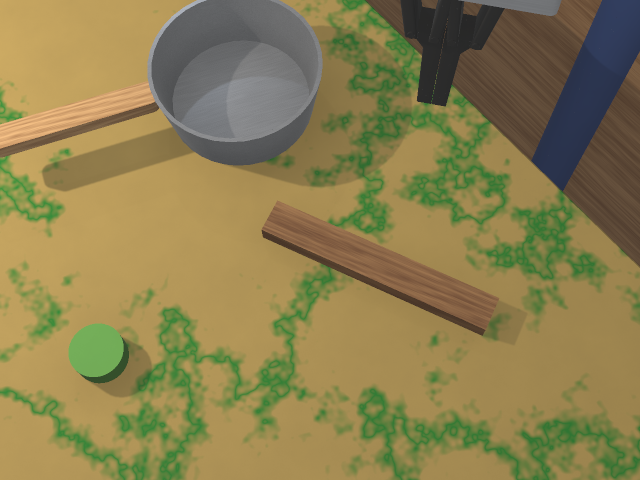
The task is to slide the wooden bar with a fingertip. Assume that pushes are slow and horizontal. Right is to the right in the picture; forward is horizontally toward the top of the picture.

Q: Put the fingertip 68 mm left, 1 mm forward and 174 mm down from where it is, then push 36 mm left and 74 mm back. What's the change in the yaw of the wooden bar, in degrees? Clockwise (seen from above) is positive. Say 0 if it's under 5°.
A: -33
